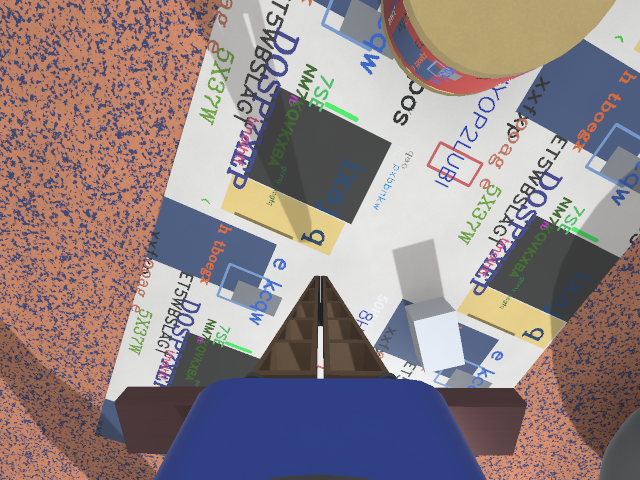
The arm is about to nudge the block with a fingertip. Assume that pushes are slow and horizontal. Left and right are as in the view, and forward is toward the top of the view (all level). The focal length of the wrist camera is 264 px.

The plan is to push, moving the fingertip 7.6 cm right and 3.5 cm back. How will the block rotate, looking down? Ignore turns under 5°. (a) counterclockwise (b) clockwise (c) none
b

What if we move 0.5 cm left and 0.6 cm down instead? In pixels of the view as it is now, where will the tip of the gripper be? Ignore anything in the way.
(312, 281)

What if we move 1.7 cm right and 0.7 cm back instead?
(349, 296)

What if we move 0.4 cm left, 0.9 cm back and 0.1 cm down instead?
(313, 298)
